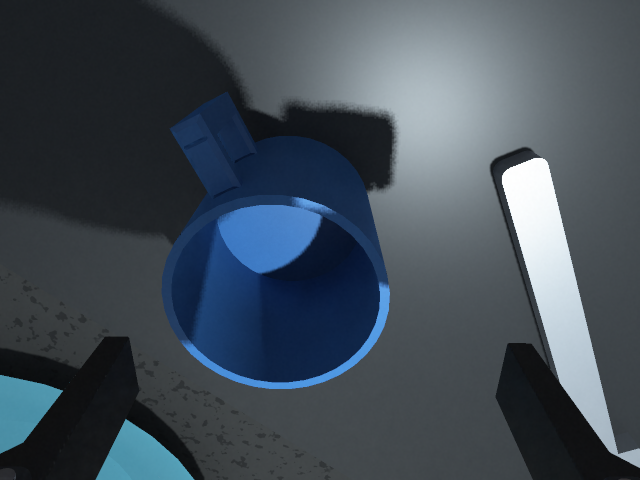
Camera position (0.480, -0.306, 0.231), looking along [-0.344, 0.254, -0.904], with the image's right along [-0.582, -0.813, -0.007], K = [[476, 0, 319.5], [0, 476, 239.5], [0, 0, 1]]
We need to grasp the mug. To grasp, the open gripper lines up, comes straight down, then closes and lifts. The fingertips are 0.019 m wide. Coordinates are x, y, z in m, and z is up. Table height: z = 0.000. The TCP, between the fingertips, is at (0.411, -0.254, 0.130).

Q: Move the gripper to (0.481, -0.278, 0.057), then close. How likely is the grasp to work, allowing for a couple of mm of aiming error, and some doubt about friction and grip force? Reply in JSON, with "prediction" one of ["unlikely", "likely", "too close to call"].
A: {"prediction": "unlikely"}

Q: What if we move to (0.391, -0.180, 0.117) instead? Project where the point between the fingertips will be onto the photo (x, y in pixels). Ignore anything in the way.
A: (177, 476)

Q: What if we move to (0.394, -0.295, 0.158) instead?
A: (524, 420)

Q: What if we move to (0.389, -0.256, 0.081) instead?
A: (356, 317)

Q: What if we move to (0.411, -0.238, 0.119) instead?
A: (275, 368)

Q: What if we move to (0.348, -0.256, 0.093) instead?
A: (417, 407)

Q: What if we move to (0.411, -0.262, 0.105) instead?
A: (338, 304)
